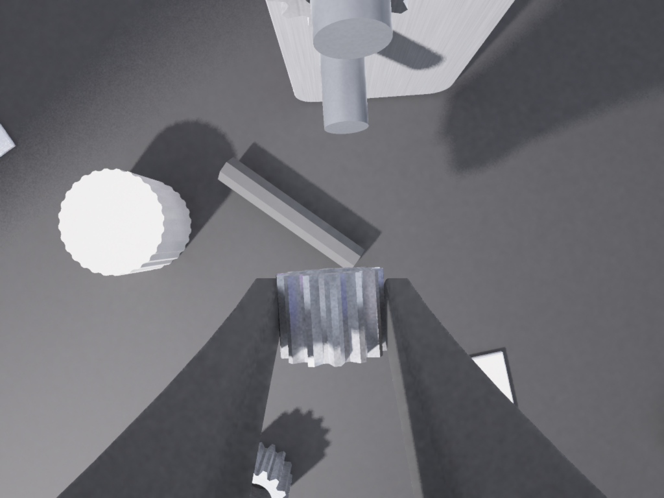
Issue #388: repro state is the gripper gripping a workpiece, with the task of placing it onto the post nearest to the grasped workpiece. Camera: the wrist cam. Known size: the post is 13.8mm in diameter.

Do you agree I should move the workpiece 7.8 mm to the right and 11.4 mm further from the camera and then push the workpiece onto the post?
Yes. It's already straight, so go ahead.
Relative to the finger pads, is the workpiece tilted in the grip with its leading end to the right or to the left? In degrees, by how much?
Left, 4°
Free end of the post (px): [346, 127]
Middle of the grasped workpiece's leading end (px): [329, 270]
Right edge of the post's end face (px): [368, 126]
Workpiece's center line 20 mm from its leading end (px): [333, 340]
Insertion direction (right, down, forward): [-0.06, -1.00, -0.03]
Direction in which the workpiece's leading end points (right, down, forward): [-0.06, -1.00, 0.00]
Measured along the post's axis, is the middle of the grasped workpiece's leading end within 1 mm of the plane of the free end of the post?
No
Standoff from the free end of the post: 43.2 mm
